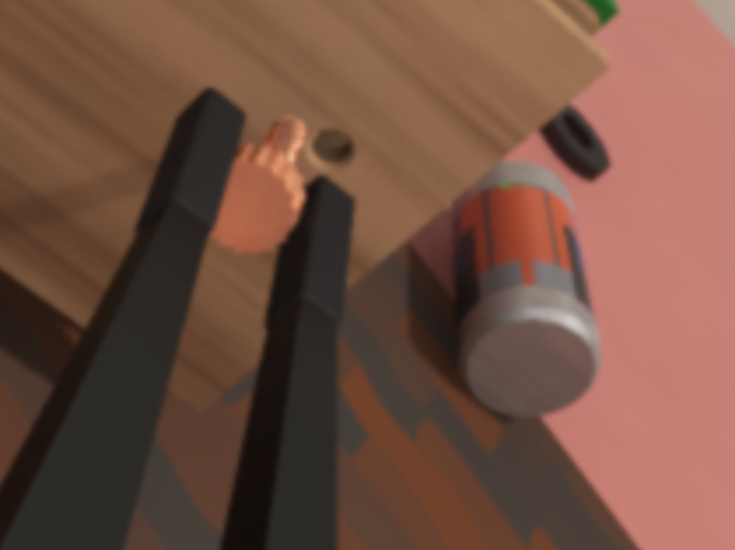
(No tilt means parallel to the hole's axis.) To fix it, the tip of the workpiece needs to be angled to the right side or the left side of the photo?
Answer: It needs to be angled to the left side.

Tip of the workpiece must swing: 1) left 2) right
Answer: 1

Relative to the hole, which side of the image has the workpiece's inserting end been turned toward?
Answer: Right

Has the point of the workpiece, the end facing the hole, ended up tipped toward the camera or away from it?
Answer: Away from it

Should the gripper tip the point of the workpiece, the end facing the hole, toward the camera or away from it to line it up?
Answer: Toward the camera

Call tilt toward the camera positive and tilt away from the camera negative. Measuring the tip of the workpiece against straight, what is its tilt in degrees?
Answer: -8°

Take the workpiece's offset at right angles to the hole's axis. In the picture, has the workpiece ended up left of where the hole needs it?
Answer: Yes

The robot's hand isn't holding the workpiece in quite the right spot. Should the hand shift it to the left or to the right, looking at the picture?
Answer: It should shift it to the right.

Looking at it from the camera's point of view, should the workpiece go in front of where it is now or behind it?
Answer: behind
